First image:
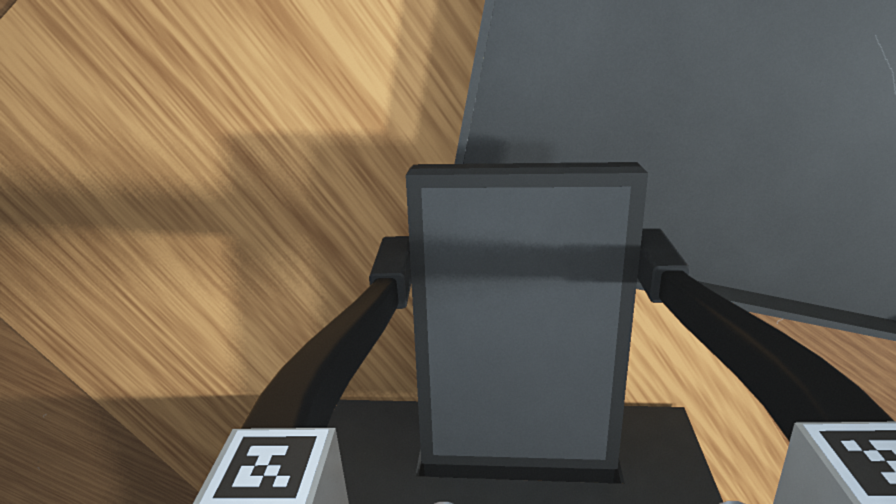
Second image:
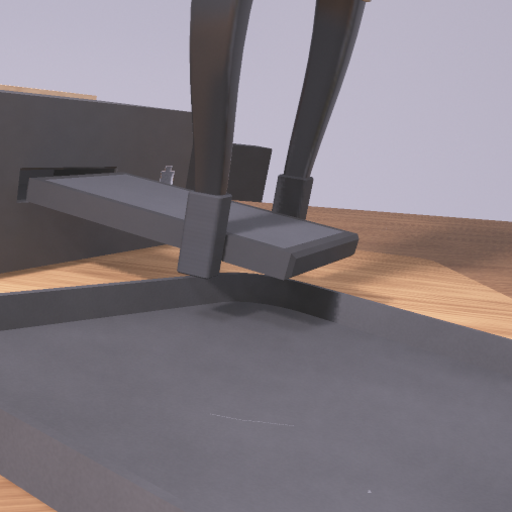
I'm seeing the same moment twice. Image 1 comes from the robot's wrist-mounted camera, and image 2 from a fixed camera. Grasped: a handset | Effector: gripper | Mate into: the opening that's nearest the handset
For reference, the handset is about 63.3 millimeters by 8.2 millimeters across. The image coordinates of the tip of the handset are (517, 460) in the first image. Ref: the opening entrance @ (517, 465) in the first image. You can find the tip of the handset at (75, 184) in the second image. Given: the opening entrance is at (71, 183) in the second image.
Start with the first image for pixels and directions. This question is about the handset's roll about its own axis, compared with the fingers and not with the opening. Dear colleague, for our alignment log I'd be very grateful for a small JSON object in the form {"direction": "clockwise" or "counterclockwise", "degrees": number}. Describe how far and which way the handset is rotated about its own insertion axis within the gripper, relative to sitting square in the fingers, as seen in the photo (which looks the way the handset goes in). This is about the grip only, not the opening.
{"direction": "clockwise", "degrees": 2}
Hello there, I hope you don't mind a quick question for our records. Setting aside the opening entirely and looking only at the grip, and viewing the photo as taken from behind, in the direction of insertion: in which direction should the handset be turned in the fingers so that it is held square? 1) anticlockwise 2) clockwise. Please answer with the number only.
1
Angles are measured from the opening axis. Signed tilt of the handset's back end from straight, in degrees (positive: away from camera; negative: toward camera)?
+4°
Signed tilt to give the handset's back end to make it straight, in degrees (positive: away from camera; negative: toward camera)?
-4°
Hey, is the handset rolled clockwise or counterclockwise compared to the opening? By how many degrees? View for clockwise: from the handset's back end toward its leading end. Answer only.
Counterclockwise, 1°
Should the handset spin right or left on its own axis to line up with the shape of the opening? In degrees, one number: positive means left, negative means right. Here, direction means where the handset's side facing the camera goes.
1
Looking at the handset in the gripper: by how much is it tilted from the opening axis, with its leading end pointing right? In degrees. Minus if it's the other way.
-1
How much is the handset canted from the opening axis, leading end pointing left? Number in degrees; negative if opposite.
1
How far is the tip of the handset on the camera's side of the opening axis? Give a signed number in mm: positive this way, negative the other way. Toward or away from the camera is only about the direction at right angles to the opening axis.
0
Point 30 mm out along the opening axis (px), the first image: (517, 394)
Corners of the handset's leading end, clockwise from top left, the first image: (427, 452), (608, 457), (611, 469), (426, 463)
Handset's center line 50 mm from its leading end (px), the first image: (520, 328)
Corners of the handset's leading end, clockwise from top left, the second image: (28, 180), (118, 174), (115, 187), (26, 195)
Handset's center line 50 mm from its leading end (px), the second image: (190, 217)
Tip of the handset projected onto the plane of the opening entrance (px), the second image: (71, 183)
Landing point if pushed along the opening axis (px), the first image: (517, 465)
